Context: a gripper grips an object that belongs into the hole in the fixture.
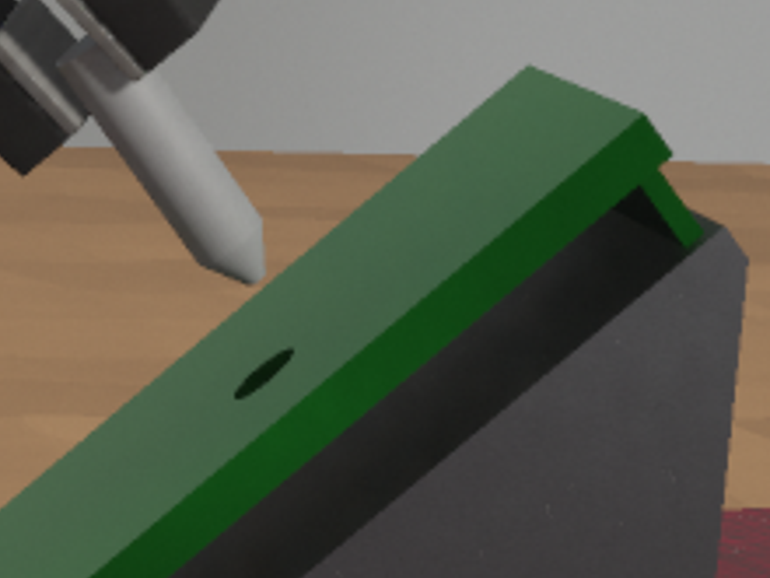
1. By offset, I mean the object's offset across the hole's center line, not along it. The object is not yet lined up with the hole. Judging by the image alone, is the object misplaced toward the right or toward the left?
Toward the right

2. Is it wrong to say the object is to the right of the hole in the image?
No

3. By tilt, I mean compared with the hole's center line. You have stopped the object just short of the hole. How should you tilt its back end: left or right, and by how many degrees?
Left, 3°

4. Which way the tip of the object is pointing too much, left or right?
It points too much to the left.

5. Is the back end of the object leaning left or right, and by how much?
Right, 3°

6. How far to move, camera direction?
9 mm away from the camera.

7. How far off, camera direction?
9 mm too close to the camera.

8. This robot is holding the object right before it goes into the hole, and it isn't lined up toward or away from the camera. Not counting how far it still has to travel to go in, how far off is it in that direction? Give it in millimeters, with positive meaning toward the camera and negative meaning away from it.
+9 mm
